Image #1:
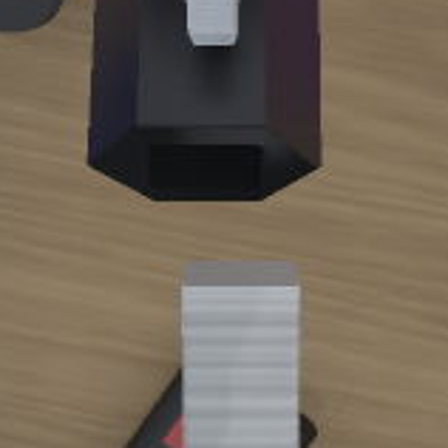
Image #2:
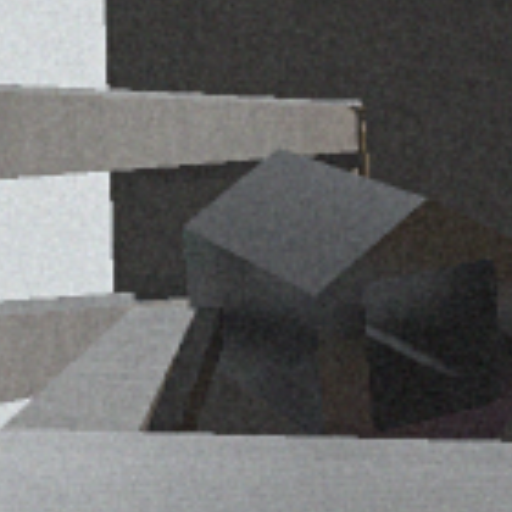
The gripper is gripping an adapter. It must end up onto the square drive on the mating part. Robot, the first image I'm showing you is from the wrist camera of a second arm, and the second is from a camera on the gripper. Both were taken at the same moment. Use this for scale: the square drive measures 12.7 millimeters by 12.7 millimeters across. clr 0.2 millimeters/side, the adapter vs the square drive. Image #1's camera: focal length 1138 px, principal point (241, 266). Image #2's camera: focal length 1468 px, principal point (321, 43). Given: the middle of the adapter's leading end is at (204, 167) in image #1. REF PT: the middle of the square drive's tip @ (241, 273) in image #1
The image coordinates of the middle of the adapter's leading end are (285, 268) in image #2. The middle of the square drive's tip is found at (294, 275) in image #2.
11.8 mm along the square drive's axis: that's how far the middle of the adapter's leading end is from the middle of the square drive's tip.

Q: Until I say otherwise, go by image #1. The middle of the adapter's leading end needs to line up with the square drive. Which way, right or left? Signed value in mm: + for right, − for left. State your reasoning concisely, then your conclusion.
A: Leading end at (204, 167), square drive at (241, 273)
Gap along the axis ≈ 11.8 mm
Pushed straight on, it lands at (204, 273)
Its miss has a component of 36.2 px left
Scale that way ≈ 8.98 px/mm
Offset = 36.2 / 8.98 = 4.0 mm
=> 4.0

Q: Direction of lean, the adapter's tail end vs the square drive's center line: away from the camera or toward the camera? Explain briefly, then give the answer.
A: If it were straight, the adapter would be seen about 82° from end-on
It's seen about 112° from end-on
Its tail end leans 112 - 82 = 30° away from the camera, so its leading end points toward the camera
=> Away
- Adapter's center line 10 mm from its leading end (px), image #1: (205, 84)
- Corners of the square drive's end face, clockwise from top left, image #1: (186, 261), (295, 261), (300, 286), (181, 286)
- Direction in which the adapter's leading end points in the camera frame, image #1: [-0.01, 0.96, -0.29]
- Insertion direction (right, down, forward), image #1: [0.00, 0.98, 0.22]
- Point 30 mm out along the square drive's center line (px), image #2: (275, 363)
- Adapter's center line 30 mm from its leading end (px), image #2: (434, 343)
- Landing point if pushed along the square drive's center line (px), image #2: (292, 240)

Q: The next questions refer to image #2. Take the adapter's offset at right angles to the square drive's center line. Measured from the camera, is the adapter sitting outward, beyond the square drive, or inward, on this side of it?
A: Inward

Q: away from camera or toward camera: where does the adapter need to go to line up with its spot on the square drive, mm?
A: away from camera, 3.9 mm
